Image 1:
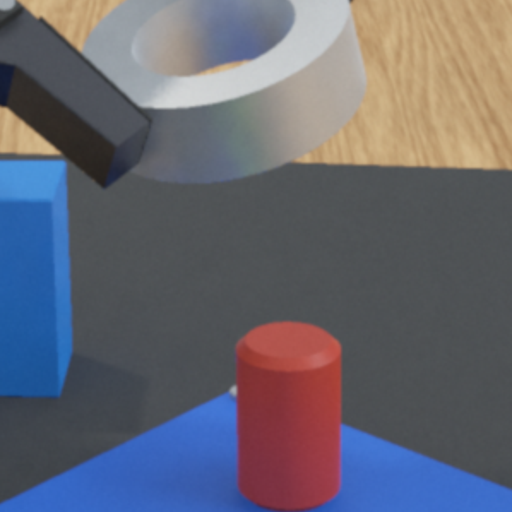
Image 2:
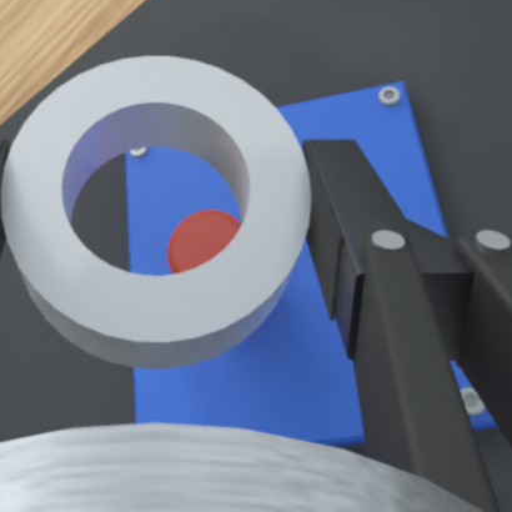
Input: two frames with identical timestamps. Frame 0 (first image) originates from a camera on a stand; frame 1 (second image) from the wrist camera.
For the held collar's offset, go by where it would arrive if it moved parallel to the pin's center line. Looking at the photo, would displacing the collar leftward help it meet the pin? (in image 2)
Yes
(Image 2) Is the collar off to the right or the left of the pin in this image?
The right
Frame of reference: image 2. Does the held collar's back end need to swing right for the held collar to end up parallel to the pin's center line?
No
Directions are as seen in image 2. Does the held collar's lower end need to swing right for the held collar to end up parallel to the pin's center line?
Yes
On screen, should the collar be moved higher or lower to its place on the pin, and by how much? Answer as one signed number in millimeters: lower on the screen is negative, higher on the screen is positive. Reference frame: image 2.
+13 mm
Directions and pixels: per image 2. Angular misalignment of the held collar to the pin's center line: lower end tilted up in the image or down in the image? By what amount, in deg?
Down, 1 degree
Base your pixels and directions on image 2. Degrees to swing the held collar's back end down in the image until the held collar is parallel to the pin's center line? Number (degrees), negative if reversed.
+1
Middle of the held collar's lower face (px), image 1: [233, 105]
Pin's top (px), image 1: [288, 339]
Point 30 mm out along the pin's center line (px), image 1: [287, 205]
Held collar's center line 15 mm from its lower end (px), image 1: [216, 43]
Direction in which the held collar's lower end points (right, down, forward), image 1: [0.25, 0.83, 0.49]
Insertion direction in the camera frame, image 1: [0.03, 0.95, 0.31]
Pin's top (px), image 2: [205, 247]
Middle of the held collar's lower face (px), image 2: [155, 222]
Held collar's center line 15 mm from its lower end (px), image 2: [155, 190]
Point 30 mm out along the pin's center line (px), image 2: [171, 202]
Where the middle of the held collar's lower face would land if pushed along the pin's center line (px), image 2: [217, 295]
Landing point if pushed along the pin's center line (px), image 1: [236, 325]
